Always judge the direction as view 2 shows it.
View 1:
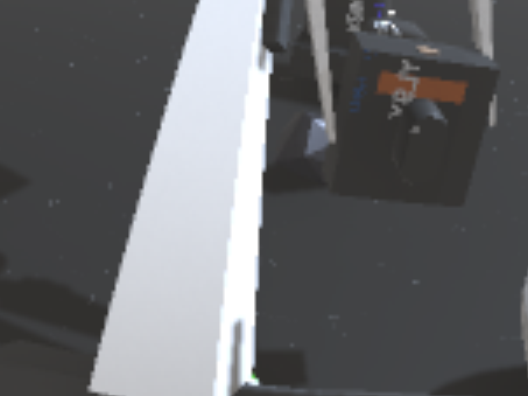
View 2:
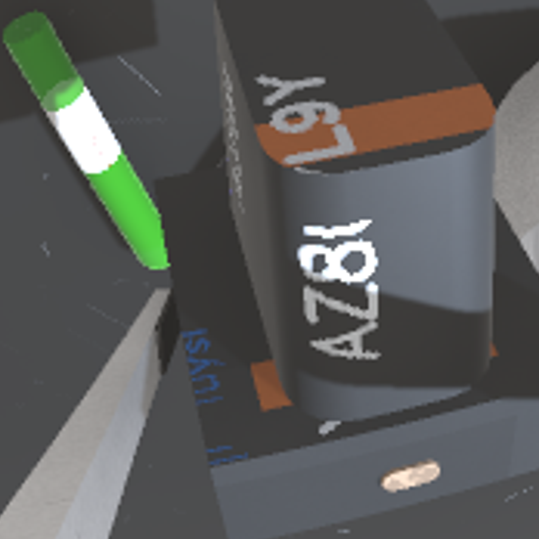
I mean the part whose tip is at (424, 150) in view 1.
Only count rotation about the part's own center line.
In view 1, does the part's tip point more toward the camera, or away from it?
toward
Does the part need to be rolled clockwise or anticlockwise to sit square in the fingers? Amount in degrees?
clockwise, 13.8°
